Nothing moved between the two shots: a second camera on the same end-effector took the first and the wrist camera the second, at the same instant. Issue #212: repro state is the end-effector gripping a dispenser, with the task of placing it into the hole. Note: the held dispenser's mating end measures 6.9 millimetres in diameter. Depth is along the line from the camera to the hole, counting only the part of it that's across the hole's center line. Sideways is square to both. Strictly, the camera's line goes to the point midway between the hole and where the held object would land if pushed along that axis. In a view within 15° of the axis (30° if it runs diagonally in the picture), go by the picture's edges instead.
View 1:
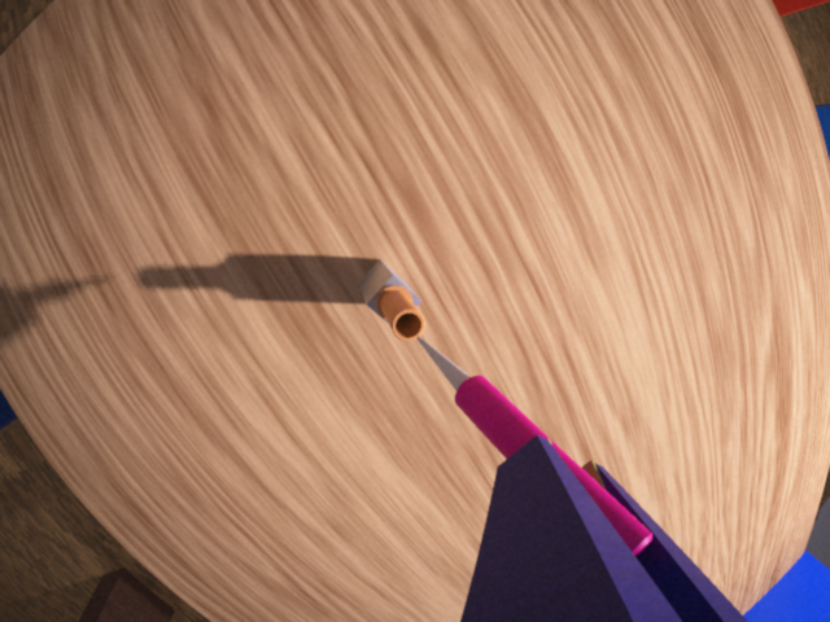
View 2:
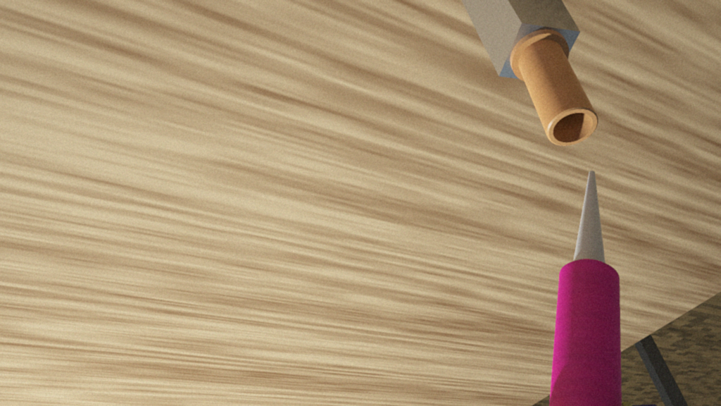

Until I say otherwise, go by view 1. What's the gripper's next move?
Swing the dispenser's rear end 16° left and 11° toward the top of the picture, pivoting on its tip. Then guide it straight in.
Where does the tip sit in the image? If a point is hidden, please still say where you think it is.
(418, 338)
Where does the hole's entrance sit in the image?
(408, 325)
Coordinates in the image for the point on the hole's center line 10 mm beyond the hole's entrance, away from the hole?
(413, 333)
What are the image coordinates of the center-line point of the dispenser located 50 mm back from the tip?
(505, 426)
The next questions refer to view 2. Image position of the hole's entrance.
(572, 128)
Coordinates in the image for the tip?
(592, 172)
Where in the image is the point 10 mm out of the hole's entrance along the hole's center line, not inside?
(584, 153)
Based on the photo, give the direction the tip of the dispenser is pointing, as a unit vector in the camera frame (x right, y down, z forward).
[0.30, -0.70, 0.65]
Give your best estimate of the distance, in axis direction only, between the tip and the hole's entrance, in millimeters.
17 mm
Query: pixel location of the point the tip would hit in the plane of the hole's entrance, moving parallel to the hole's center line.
(572, 129)
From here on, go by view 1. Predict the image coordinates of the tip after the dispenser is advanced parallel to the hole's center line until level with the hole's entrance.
(409, 324)
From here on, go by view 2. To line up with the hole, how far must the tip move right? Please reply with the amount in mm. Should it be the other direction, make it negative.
0
